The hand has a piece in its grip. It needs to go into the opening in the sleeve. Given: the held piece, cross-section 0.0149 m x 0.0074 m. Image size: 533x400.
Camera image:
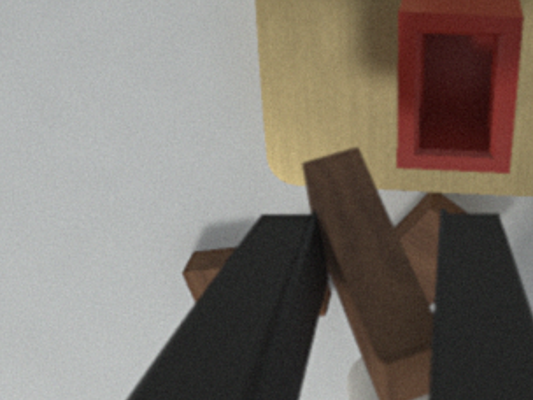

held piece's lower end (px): (333, 187)
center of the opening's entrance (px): (457, 96)
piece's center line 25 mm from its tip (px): (400, 350)
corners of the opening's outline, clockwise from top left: (421, 34), (499, 38), (490, 154), (418, 150)
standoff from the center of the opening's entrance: 14 mm
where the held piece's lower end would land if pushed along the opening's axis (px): (348, 139)
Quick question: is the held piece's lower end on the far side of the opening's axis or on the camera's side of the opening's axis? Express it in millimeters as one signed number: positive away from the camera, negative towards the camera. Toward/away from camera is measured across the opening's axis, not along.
10
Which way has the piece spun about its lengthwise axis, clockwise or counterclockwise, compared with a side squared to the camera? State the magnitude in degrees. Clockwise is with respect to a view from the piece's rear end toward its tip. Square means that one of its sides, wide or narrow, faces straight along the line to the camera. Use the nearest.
clockwise, 9°
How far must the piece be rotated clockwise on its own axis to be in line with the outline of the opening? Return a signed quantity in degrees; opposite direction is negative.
4
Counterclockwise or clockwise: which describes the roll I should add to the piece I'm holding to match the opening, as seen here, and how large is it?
Clockwise, 4°.
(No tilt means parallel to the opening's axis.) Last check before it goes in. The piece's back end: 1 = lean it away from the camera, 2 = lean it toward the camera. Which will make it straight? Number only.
2
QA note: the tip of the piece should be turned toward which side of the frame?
Right
